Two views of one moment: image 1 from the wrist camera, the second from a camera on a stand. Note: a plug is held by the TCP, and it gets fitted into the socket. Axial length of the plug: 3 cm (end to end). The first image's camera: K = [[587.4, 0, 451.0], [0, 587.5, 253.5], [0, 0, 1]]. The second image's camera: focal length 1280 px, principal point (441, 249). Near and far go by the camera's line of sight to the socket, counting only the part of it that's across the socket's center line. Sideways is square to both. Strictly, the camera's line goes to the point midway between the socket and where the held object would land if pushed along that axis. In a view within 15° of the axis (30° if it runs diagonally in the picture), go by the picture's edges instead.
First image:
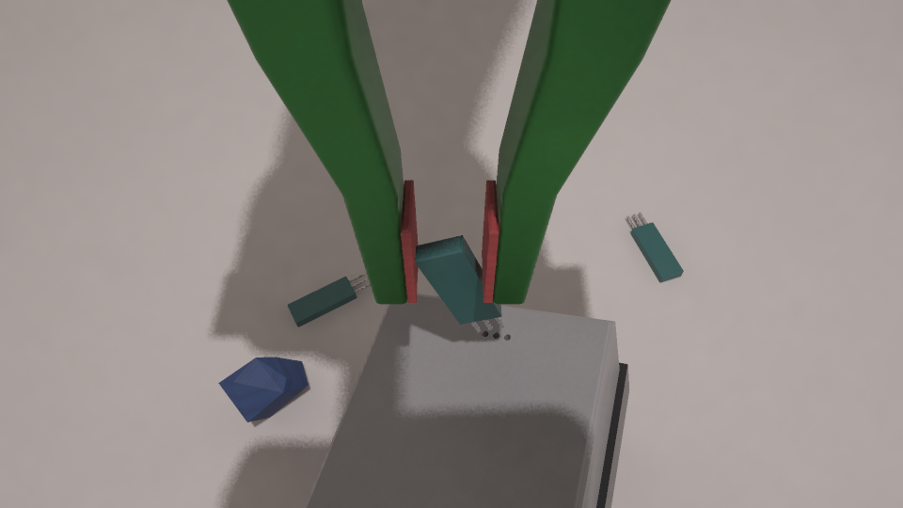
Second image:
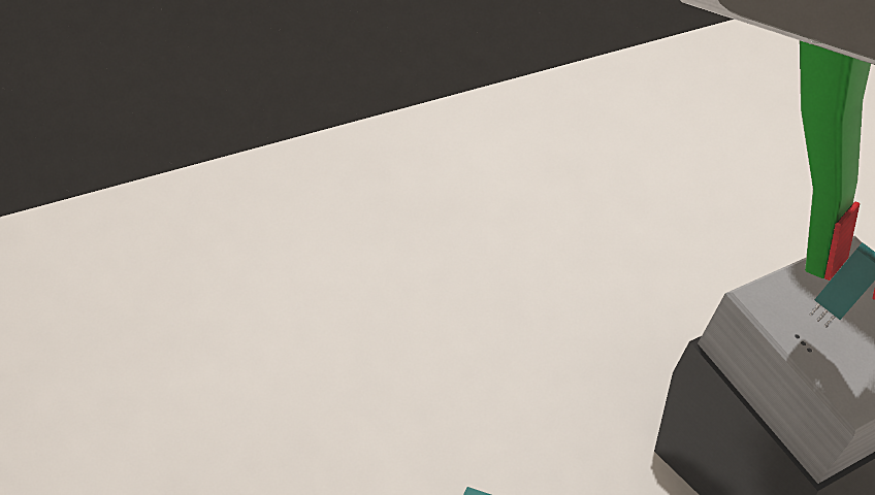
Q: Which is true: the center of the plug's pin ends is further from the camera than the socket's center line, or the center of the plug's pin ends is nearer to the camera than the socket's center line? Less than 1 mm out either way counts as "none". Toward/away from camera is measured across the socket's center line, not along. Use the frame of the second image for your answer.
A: Further

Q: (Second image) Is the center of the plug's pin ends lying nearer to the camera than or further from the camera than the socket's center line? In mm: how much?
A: Further, 3 mm

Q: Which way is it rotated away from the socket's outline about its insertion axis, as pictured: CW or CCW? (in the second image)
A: CCW

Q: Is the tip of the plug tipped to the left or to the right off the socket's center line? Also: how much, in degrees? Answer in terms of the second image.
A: Left, 5°

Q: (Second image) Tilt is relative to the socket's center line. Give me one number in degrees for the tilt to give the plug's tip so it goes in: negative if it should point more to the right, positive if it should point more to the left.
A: -5°

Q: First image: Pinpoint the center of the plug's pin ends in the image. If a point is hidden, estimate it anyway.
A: (490, 328)

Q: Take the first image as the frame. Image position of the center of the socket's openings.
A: (496, 335)

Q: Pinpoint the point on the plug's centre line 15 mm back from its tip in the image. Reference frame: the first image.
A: (466, 292)

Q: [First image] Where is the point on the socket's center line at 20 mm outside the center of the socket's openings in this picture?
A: (475, 286)

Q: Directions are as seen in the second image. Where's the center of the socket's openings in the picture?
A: (803, 343)

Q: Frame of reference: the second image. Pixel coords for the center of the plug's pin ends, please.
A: (818, 320)

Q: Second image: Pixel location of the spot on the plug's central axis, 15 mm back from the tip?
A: (845, 288)

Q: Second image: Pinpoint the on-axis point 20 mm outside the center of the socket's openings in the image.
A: (832, 298)

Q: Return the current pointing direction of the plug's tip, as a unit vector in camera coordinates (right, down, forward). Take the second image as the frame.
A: [-0.26, 0.60, 0.76]

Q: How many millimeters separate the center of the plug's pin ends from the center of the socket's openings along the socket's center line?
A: 8 mm

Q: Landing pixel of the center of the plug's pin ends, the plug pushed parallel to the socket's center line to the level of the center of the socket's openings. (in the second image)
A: (806, 337)

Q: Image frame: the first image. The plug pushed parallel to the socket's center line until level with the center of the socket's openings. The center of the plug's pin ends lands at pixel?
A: (497, 345)

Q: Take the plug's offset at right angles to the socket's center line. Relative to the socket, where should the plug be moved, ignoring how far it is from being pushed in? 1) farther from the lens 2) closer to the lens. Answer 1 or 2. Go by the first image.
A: 1

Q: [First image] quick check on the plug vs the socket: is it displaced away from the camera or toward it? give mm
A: toward the camera, 3 mm
